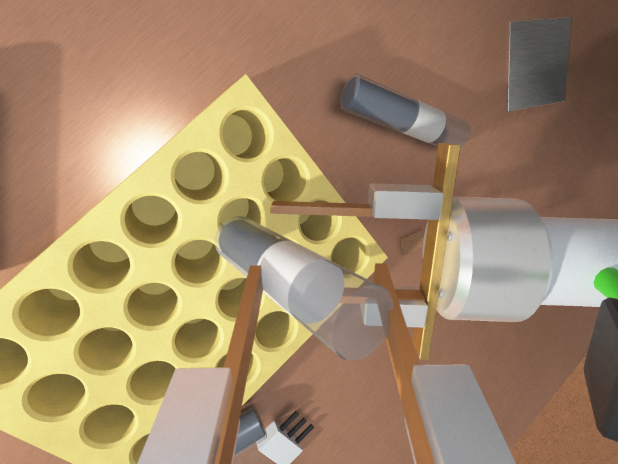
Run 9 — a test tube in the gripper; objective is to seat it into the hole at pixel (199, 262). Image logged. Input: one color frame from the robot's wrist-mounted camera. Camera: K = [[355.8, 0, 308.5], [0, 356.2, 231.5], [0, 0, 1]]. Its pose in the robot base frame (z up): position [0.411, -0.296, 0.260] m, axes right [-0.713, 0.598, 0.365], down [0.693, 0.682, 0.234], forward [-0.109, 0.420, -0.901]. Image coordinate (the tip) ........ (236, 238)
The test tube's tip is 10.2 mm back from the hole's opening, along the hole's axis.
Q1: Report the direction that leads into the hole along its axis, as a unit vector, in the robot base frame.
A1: [0.00, 0.00, -1.00]
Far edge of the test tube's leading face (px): (243, 255)
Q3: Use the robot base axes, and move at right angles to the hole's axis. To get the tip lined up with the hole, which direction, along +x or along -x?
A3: +x
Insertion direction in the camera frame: [-0.37, -0.23, 0.90]
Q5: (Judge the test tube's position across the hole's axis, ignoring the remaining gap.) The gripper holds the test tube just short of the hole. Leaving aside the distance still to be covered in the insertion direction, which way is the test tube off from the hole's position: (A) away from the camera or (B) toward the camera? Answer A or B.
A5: B
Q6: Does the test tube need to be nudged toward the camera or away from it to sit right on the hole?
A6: Away from it
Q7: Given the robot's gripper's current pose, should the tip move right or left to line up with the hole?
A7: Left
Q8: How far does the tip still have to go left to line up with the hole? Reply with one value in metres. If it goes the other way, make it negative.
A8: 0.025
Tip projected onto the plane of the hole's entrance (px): (233, 234)
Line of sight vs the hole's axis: 19°
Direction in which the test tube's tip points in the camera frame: [-0.54, -0.24, 0.80]
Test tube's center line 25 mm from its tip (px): (254, 250)
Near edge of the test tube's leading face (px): (229, 220)
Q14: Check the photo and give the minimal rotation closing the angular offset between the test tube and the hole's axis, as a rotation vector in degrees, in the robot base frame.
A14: [9, 8, 0]
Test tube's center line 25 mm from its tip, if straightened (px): (245, 250)
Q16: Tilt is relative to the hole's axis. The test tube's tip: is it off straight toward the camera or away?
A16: Toward, by 6°.
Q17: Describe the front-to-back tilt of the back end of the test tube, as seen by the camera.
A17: Leaning away from the camera
